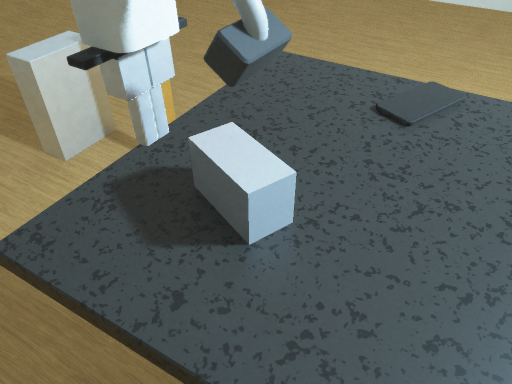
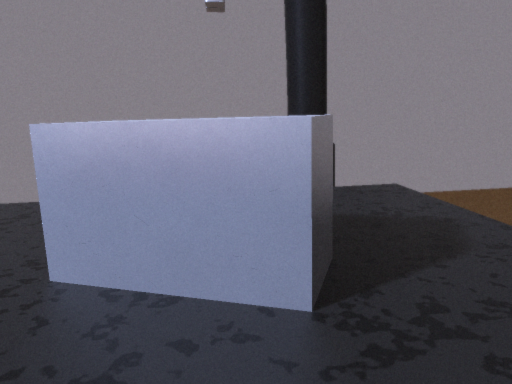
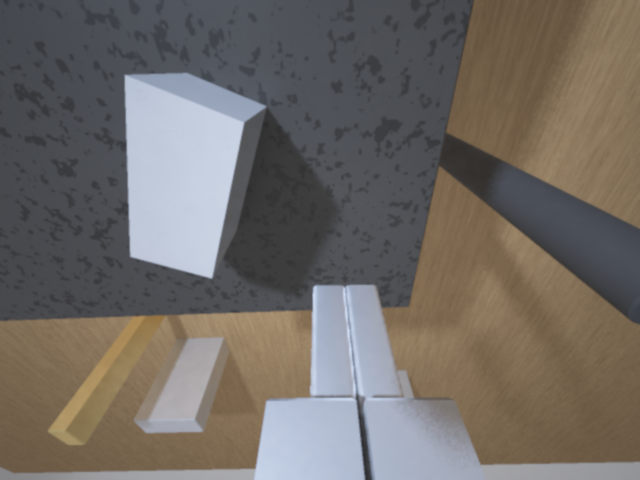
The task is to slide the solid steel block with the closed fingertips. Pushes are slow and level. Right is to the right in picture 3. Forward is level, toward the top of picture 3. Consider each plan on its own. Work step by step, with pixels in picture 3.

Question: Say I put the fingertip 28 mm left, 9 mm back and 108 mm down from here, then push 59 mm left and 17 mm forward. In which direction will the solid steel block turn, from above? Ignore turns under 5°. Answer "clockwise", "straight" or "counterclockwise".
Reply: Center of mass: (200, 179)
Path: (297, 204) to (218, 183)
Looking along the push, its line passes 1 mm left of the center of mass.
That leaves almost no lever to turn it.
Answer: straight

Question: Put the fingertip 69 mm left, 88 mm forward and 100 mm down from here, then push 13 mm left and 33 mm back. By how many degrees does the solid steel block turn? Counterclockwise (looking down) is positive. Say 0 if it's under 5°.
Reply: Center of mass: (200, 179)
Path: (214, 51) to (205, 117)
The line of the push goes through the center of mass.
That leaves almost no lever to turn it.
Answer: 0

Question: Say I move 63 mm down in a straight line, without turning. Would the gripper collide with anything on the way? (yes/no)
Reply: Path of the gripper's tip: (344, 295) to (336, 221)
Height above the table: 139 mm to 76 mm
Nothing is in the way.
Answer: no
